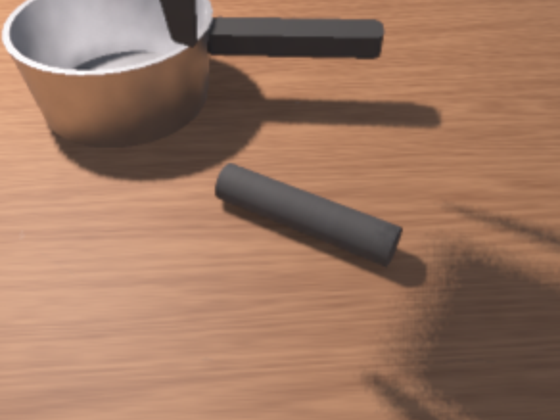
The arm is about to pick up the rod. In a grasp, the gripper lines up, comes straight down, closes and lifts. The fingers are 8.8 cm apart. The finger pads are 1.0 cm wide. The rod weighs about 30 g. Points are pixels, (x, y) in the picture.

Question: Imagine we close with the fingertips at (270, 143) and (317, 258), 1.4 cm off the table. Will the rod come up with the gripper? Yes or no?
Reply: No
